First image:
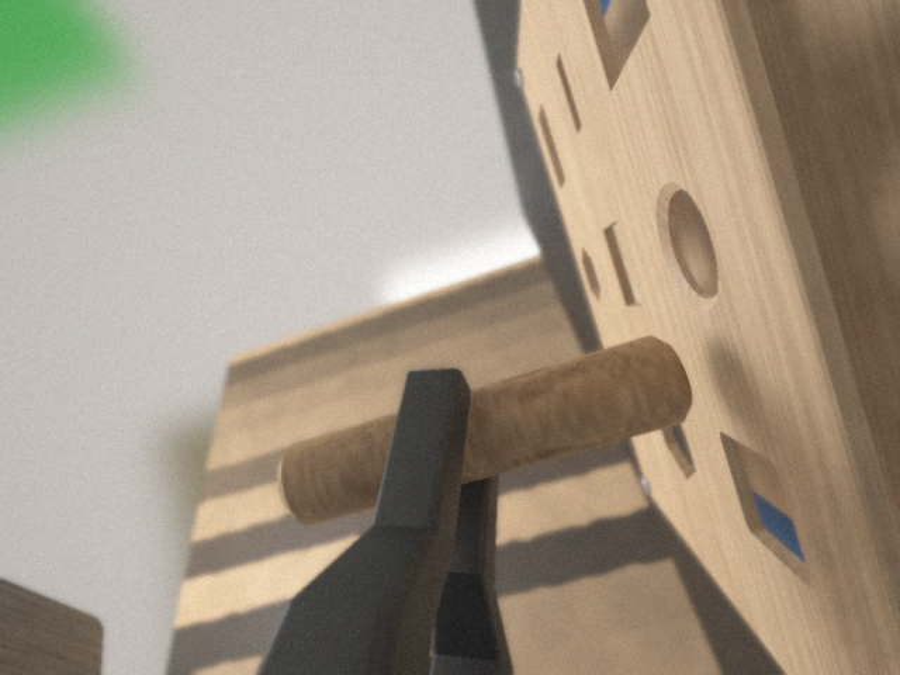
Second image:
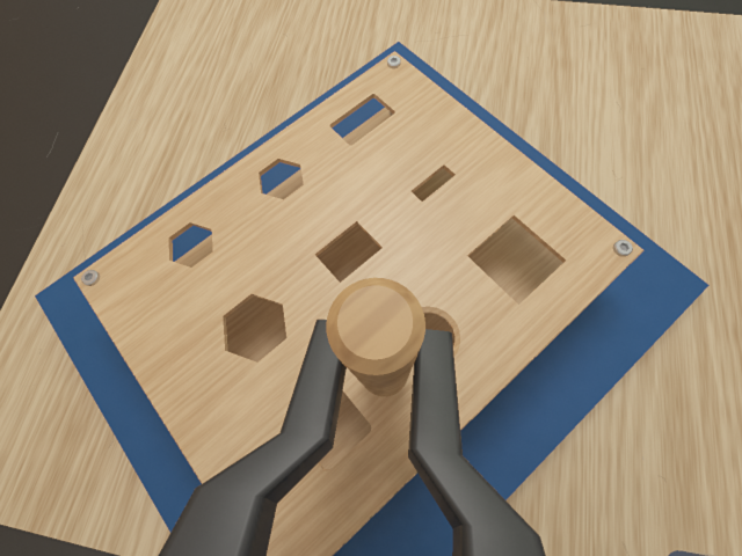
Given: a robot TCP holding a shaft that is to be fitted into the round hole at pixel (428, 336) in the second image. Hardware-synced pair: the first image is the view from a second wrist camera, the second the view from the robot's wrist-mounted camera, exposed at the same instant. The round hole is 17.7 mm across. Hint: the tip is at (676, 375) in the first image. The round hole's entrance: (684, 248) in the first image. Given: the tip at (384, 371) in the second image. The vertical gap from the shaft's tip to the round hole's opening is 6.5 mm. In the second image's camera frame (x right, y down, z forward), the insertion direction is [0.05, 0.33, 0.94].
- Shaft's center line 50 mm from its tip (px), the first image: (390, 458)
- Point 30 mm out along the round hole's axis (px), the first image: (501, 307)
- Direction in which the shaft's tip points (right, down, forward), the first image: [0.94, -0.30, -0.14]
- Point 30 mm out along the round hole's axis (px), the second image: (438, 314)
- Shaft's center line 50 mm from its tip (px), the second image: (379, 343)
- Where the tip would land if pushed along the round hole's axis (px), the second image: (384, 374)
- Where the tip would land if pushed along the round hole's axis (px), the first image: (717, 363)
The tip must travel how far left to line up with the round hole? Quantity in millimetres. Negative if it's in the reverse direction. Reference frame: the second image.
-14.9
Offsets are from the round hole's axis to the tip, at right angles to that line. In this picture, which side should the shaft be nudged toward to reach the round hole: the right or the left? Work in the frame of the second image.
It should be nudged toward the right.
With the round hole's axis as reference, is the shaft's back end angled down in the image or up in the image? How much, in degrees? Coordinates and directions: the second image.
0°
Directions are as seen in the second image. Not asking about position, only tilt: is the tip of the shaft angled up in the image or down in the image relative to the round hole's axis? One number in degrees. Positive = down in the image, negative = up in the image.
0
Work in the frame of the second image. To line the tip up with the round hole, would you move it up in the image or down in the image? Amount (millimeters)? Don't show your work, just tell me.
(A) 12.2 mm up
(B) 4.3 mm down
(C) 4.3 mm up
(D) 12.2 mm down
A
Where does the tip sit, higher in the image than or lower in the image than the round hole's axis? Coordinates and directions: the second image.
Lower
